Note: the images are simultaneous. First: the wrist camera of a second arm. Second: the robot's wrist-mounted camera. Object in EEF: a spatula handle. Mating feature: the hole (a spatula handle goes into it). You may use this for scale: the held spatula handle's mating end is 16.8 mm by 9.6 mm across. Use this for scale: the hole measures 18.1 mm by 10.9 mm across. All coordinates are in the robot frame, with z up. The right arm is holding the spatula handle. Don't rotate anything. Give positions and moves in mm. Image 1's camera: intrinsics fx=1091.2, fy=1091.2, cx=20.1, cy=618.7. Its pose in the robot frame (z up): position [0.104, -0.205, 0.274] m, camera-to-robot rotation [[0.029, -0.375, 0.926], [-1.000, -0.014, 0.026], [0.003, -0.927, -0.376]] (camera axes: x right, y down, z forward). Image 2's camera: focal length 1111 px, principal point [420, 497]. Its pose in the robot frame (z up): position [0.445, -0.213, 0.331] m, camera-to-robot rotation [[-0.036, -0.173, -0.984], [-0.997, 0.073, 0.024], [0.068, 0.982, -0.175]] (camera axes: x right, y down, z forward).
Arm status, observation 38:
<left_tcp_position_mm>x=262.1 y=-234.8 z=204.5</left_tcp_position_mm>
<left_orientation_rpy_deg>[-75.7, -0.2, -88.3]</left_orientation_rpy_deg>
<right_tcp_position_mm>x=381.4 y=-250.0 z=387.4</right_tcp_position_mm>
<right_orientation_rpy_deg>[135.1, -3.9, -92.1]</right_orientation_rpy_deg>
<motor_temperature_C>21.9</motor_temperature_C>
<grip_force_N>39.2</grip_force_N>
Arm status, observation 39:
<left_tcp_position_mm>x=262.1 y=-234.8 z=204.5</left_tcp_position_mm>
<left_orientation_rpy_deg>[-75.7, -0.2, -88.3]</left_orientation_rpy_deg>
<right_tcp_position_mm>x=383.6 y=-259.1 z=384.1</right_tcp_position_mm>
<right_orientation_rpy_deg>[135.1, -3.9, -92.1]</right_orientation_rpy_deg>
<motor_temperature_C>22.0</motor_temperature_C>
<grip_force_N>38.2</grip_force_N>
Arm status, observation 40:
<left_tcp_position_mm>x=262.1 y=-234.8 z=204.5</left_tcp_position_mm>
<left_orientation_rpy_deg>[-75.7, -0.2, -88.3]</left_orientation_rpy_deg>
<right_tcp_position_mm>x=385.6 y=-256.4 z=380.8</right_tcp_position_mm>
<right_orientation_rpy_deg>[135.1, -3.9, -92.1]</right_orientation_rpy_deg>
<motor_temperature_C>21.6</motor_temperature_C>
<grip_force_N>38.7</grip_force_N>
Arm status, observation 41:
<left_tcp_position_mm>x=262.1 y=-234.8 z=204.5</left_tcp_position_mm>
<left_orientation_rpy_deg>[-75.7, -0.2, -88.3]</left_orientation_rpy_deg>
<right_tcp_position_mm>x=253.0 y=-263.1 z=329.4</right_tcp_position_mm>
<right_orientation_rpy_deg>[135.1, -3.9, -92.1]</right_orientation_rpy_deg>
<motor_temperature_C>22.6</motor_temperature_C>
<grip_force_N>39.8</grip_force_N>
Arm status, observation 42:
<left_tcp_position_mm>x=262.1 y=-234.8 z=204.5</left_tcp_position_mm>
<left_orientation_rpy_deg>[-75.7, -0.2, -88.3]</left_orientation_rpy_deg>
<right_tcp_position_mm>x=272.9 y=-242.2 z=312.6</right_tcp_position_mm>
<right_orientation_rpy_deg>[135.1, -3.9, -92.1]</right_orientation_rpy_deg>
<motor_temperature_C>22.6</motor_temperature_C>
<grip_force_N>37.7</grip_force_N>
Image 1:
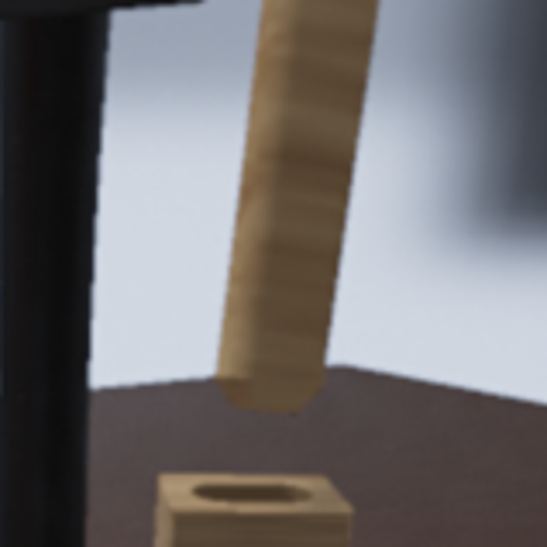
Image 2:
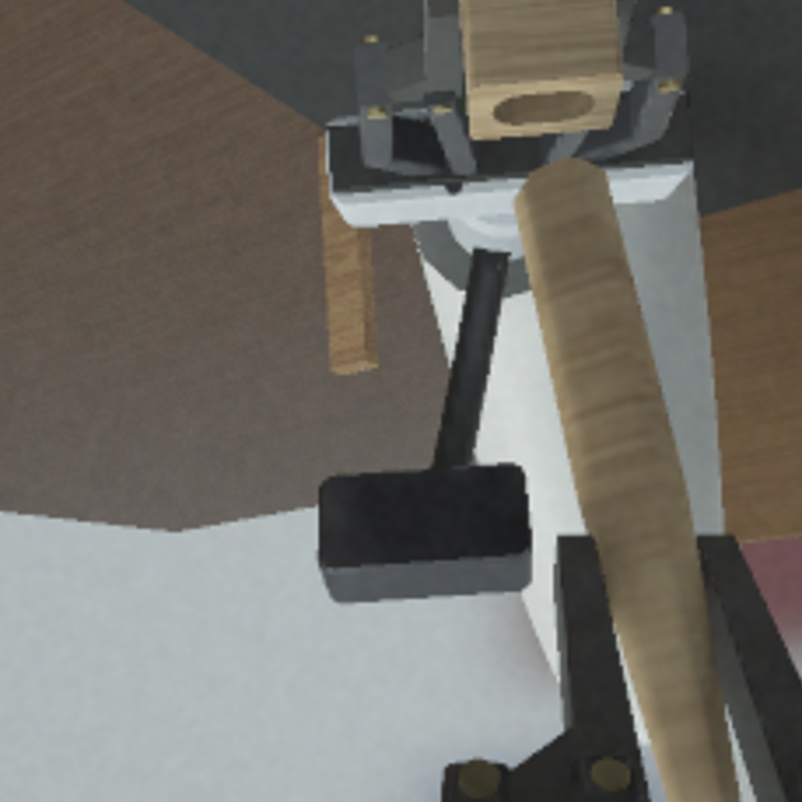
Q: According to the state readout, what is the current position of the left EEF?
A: x=262.1 y=-234.8 z=204.5
